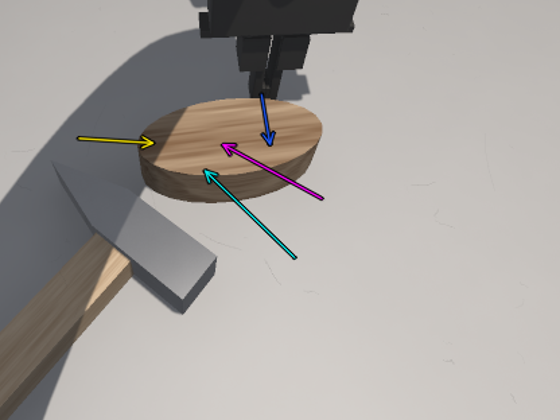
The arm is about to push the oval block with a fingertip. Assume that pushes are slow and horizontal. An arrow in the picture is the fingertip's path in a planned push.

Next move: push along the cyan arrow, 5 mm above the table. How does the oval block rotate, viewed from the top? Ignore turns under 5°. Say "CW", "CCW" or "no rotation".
CW
